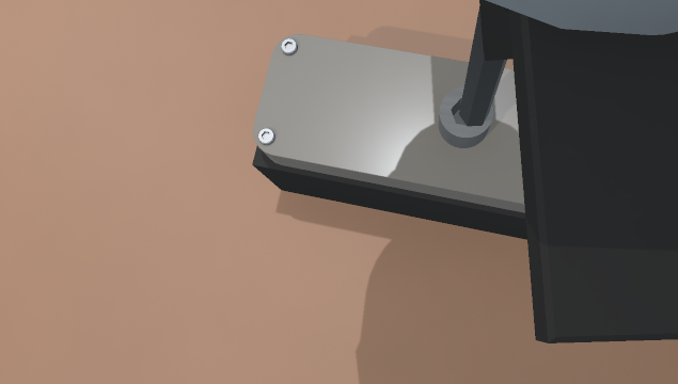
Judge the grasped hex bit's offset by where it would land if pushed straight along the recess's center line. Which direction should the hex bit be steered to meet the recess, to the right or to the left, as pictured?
It should be steered to the left.
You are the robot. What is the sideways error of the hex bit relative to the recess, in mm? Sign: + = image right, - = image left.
+2.2 mm
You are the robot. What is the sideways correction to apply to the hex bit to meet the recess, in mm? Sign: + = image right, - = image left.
-2.2 mm
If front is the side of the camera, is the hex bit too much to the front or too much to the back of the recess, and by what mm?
Too much to the front, 2.6 mm.
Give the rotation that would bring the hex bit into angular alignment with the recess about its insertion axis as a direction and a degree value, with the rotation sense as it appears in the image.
clockwise 14 deg
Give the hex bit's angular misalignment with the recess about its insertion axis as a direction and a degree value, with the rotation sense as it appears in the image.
anticlockwise 14 deg
